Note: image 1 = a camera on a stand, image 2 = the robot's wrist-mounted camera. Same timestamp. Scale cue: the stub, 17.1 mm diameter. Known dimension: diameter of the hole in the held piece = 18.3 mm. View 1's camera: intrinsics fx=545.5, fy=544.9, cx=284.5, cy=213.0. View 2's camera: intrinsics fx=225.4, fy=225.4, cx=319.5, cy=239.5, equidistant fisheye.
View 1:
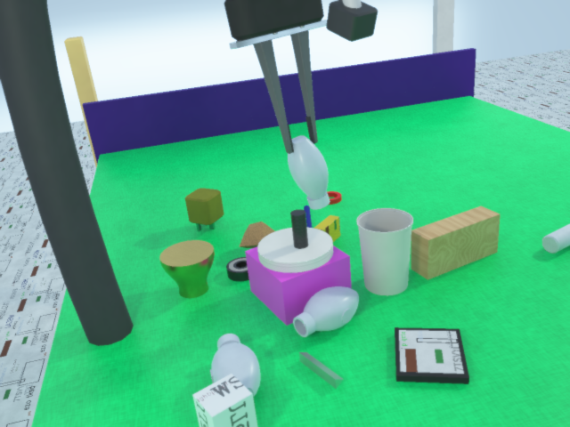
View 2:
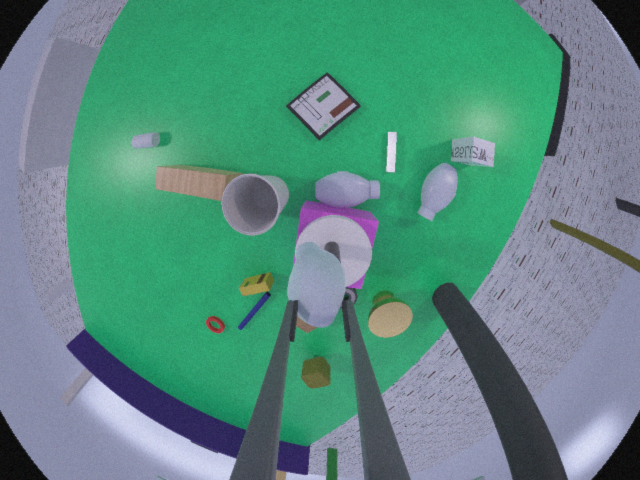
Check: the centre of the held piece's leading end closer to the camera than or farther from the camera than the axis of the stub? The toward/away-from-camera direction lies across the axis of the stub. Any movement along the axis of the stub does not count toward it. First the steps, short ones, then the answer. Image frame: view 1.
View 1: leading end at (319, 204), stub at (298, 212)
View 2: leading end at (308, 253), stub at (332, 264)
Let g be the gap along the axis, d the offset away from view 1's camera, and s the offset to the right in view 1
s ≈ 25.2 mm
In view 1 it looks 6.9 mm out along the axis: 0.91 g + 0.41 d - 0.01 s = 6.9
In view 2 it looks -21.0 mm across the axis (right is positive): -0.66 d - 0.75 s = -21.0
Solving: g = 6.4 mm, d = 3.2 mm
Final answer: farther

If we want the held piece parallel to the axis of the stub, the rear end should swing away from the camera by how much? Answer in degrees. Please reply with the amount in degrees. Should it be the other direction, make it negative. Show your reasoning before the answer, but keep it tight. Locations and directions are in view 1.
If it were straight, the held piece would be seen about 66° from end-on
It's seen about 64° from end-on
Its rear end leans 66 - 64 = 2° closer to the camera, so its leading end points farther from the camera
Final answer: 2

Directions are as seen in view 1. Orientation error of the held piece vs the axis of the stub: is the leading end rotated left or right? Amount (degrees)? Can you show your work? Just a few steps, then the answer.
Leading end at (319, 204)
50 mm back along its center line: (306, 164)
If it were straight, that would be at (316, 162)
The difference has a component of 9.9 px left
At about 0.93 px/mm, that's 9.9 / 0.93 = 10.6 mm
Its rear end leans asin(10.6 / 50) = 12° that way, so its leading end points right
Final answer: right, 12°
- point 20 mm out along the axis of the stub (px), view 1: (296, 196)
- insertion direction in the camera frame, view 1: [0.10, 0.91, 0.41]
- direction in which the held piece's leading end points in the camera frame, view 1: [0.31, 0.85, 0.43]
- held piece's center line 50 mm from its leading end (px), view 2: (316, 286)
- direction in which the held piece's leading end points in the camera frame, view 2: [-0.15, -0.41, 0.90]
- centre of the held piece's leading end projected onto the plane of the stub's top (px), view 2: (309, 250)
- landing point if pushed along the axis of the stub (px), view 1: (320, 209)
